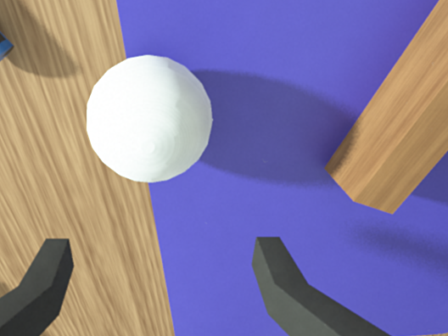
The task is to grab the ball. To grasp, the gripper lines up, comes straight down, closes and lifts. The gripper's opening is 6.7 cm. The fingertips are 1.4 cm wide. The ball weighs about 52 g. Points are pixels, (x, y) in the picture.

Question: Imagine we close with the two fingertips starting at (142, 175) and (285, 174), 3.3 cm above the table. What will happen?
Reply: A finger hits the ball on the way in.
